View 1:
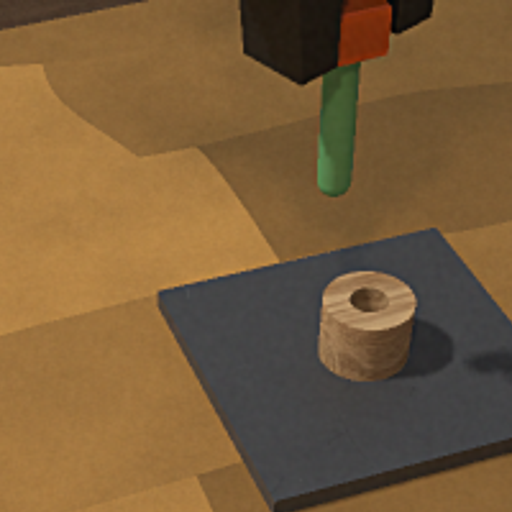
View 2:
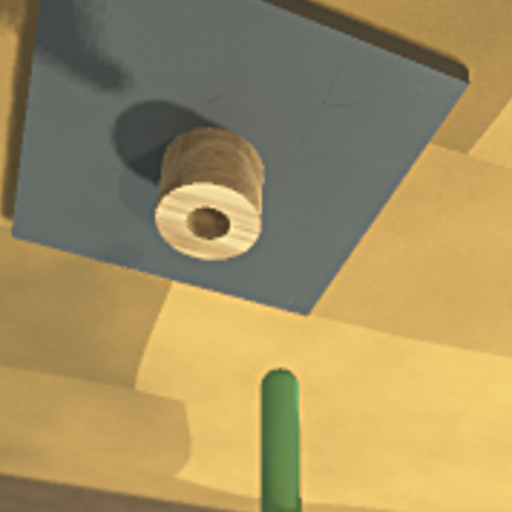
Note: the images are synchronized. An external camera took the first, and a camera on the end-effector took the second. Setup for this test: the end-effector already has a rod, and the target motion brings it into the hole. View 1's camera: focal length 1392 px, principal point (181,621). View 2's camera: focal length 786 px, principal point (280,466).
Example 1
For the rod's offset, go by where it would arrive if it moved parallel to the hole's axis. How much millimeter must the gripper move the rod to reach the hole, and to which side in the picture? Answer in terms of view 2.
14.7 mm to the left

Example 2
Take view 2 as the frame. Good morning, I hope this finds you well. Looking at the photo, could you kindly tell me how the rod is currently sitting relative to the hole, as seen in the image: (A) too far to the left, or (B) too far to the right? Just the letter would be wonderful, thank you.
B

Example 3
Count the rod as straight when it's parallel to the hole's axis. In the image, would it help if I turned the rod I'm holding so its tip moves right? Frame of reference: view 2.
Yes

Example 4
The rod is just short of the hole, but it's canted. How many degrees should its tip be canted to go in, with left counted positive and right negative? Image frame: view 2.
-2°

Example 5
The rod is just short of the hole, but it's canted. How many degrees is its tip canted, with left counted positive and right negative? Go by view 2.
+2°
